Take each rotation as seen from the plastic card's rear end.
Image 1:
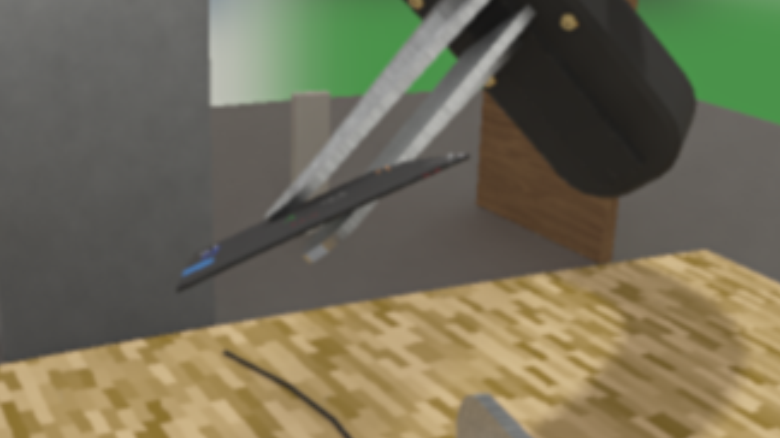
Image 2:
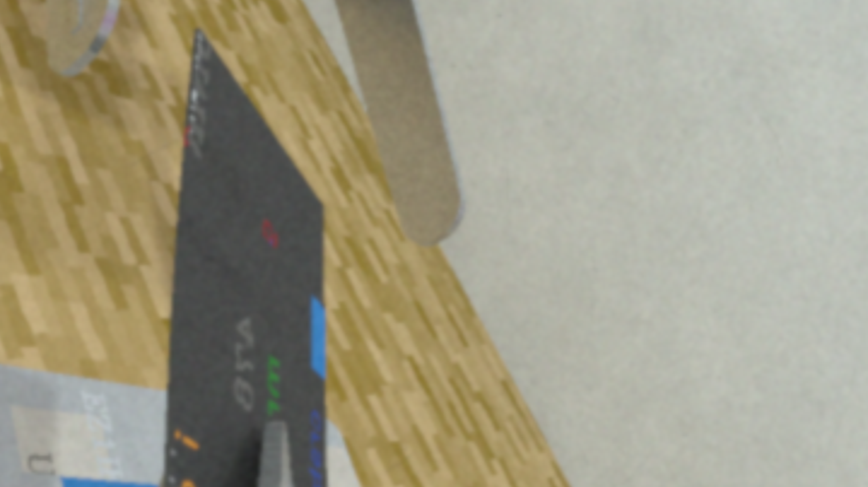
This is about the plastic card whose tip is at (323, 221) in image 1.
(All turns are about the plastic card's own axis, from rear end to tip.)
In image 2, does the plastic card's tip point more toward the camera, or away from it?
Away

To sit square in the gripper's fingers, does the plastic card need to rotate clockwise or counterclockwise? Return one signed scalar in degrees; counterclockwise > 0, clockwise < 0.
-19

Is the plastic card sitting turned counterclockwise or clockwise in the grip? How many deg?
19° counterclockwise
